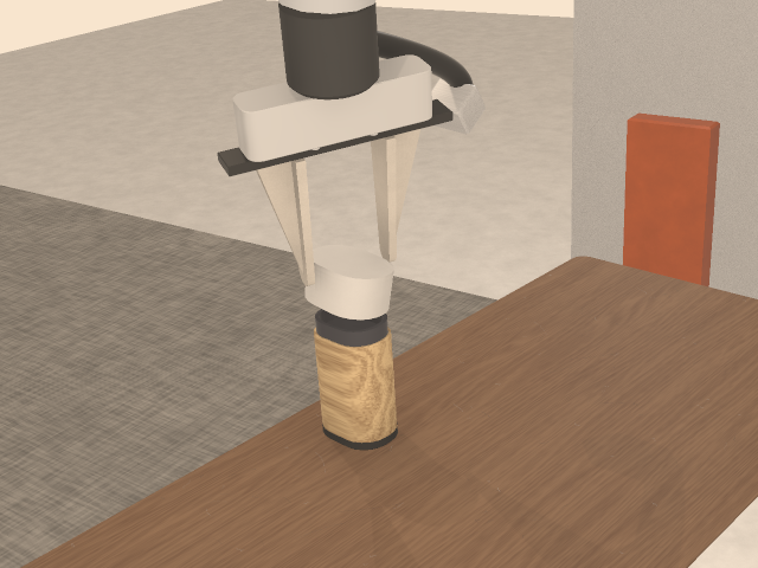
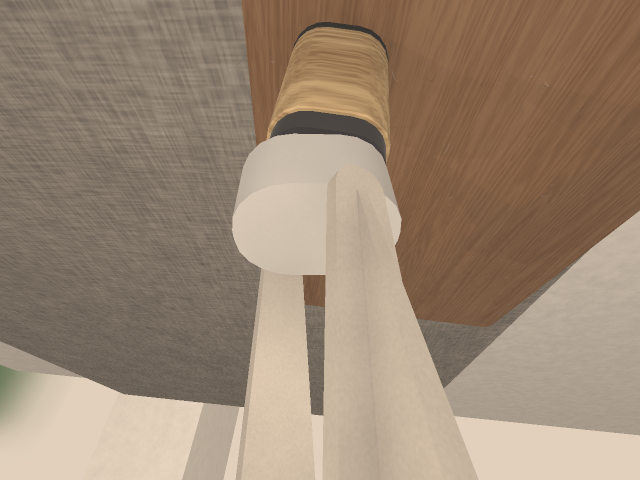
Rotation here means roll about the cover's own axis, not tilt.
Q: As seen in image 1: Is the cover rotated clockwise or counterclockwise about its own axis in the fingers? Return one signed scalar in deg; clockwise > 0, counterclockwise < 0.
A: -25.3
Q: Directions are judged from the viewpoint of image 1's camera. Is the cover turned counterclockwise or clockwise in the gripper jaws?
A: Counterclockwise
